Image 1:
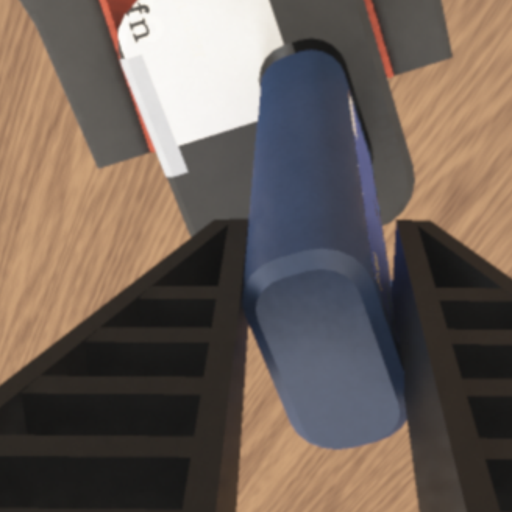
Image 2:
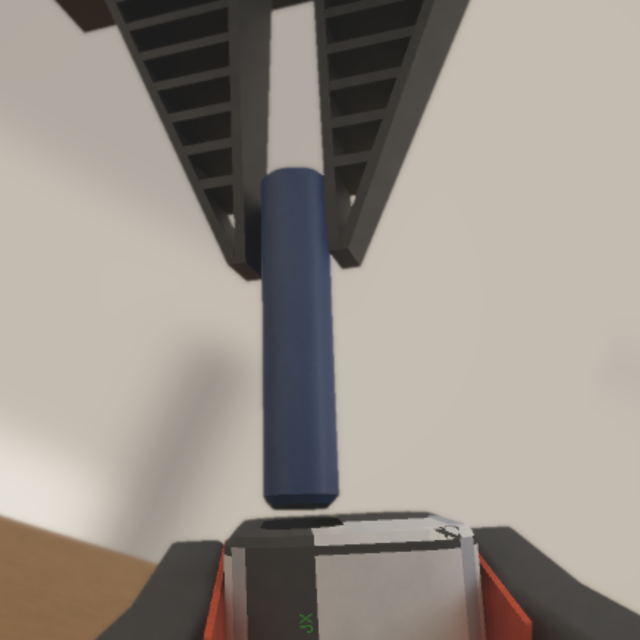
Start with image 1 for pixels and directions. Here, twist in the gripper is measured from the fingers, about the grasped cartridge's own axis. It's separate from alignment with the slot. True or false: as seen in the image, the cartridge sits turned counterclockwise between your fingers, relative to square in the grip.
True

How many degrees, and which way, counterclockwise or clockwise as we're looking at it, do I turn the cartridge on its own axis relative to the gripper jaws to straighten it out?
18 degrees clockwise

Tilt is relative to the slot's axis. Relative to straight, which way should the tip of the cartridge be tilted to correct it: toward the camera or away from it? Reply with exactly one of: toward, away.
away

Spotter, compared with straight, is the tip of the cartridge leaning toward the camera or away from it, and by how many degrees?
Toward the camera, 6°

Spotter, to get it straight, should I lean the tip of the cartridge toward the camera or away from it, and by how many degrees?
Away from the camera, 6°
